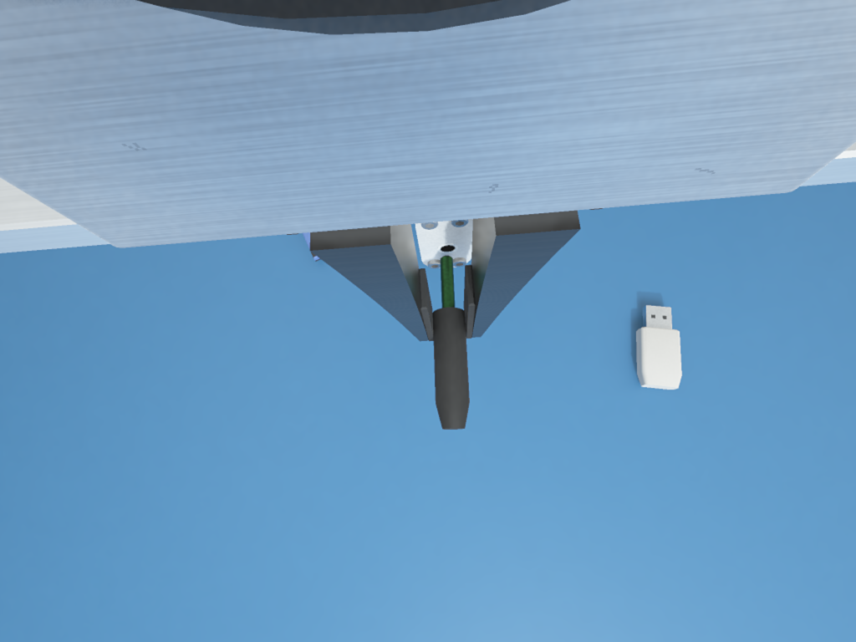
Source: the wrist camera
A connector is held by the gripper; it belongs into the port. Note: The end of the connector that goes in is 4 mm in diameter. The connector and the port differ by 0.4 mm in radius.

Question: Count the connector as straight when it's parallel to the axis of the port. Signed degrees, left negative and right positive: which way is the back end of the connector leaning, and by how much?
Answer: -1.6°
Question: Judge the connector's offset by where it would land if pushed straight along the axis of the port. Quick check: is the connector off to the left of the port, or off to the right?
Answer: It's off to the left.
